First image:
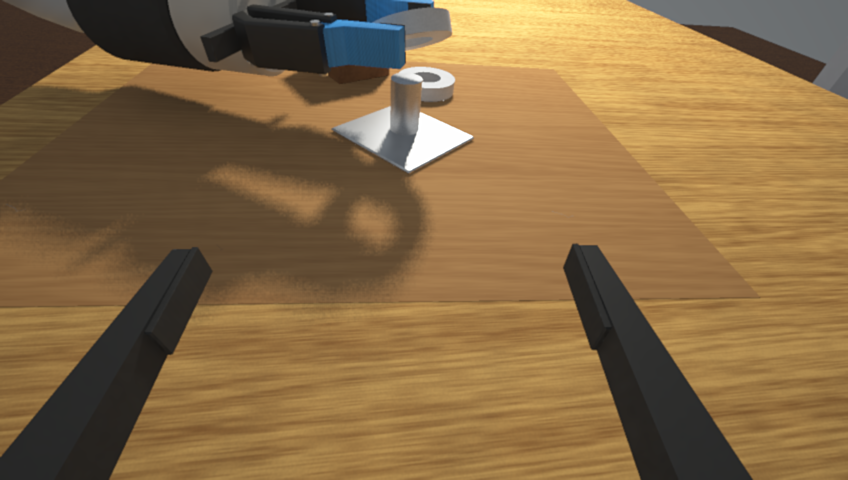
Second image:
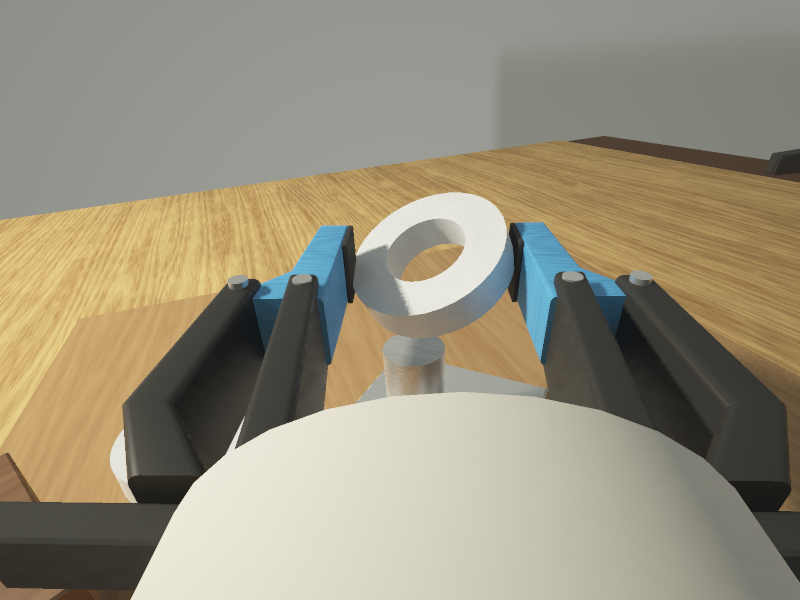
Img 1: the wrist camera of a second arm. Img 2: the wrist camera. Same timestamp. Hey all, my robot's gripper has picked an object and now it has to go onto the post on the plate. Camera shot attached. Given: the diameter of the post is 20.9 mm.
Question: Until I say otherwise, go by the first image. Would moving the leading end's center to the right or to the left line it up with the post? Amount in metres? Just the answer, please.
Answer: 0.0023 m left
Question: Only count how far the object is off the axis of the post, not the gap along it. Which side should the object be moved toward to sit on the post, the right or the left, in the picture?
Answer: left
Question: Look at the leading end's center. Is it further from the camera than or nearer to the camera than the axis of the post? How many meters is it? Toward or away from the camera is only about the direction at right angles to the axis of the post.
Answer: 0.0098 m nearer
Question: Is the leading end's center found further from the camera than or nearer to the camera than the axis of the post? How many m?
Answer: 0.0098 m nearer
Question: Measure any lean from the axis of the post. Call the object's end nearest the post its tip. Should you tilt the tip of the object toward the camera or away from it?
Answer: away
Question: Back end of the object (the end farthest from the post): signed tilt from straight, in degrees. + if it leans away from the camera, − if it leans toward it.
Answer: 25°
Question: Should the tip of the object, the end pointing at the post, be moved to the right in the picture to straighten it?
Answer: No
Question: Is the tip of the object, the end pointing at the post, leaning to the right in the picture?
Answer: Yes
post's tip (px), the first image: (406, 78)
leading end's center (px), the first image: (411, 42)
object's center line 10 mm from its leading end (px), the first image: (408, 24)
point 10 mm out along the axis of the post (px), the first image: (407, 62)
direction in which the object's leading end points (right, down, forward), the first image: [0.18, 0.94, 0.30]
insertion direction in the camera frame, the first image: [-0.07, 0.74, 0.67]
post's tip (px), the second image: (413, 347)
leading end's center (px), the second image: (437, 273)
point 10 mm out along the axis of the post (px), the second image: (412, 322)
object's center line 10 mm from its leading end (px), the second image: (426, 252)
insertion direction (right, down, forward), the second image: [0.06, 0.88, 0.47]
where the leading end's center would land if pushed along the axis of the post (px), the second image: (438, 338)
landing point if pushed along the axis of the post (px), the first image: (409, 84)
